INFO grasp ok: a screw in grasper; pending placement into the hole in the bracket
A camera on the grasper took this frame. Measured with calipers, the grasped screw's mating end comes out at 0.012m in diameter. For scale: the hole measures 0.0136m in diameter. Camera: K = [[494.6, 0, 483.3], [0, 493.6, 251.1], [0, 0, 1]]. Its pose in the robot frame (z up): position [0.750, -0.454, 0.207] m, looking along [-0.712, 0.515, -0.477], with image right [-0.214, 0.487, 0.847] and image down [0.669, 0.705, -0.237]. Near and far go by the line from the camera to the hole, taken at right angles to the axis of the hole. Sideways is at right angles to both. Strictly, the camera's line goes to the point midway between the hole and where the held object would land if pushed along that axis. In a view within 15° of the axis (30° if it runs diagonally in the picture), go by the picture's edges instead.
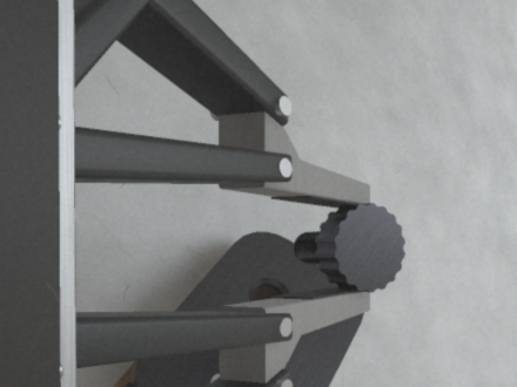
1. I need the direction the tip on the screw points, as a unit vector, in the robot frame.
[-0.27, -0.07, -0.96]

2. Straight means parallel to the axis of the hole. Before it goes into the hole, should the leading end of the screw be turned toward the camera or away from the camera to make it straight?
toward

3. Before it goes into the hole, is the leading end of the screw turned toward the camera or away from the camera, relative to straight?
away

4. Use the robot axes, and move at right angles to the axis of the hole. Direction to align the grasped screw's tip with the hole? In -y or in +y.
+y

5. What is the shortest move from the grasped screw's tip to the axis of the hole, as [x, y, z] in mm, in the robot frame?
[-0.9, 1.3, 0.5]

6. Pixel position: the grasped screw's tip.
[307, 247]

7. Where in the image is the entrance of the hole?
[270, 296]

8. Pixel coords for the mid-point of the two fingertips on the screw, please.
[352, 247]

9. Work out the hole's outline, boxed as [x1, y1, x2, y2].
[253, 281, 286, 311]

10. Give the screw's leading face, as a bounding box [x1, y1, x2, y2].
[293, 232, 321, 263]

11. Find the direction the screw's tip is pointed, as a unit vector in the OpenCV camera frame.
[-0.79, -0.01, 0.61]

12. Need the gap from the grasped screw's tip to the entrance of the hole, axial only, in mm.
43.3 mm

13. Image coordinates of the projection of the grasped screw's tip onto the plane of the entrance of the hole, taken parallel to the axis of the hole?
[266, 296]
